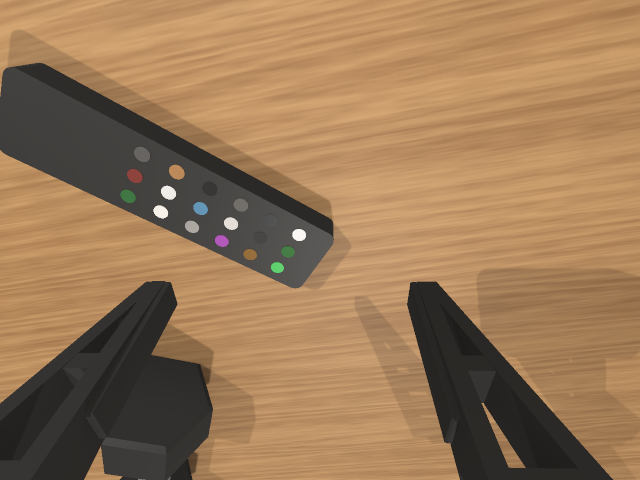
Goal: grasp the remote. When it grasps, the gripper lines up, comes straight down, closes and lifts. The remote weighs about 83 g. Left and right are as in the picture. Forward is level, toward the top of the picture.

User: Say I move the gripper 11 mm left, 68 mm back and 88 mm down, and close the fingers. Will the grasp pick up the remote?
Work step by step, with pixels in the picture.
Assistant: Open fingertips: [238, 282] and [343, 282]
Their height above the table: 11 mm
Way in: clear.
The fingers overlap it by 5 mm from their tips.
They only catch its edge, so the first finger pushes it aside.
Answer: No
